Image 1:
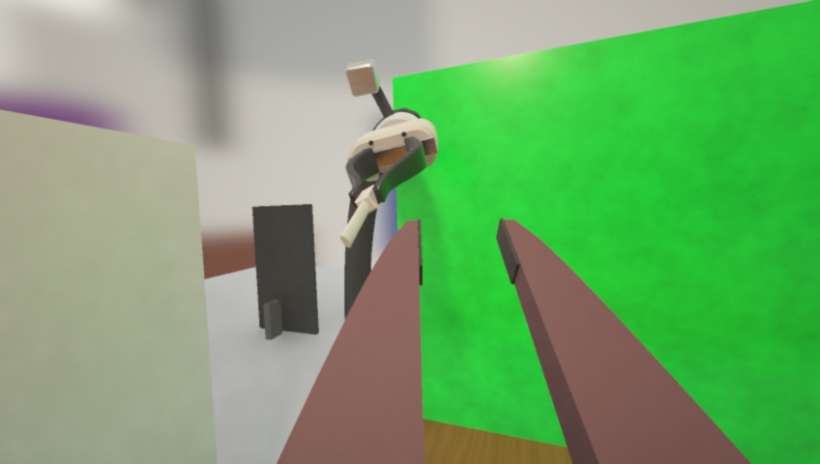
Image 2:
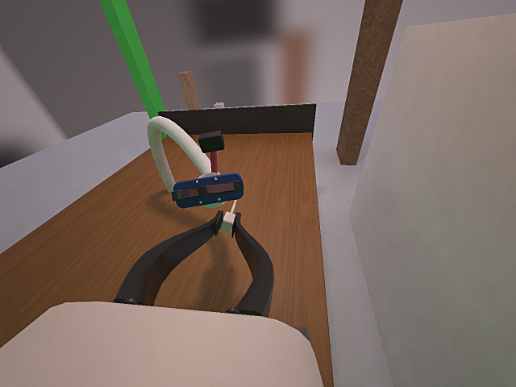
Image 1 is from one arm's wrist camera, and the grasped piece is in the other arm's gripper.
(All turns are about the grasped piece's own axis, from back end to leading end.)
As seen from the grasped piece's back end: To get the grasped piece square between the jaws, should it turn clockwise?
No
